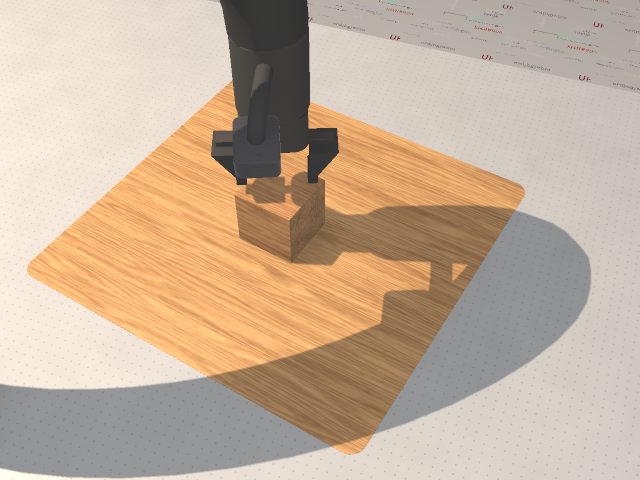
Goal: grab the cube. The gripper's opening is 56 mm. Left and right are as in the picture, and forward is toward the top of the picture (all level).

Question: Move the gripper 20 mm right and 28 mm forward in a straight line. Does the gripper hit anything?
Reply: No.
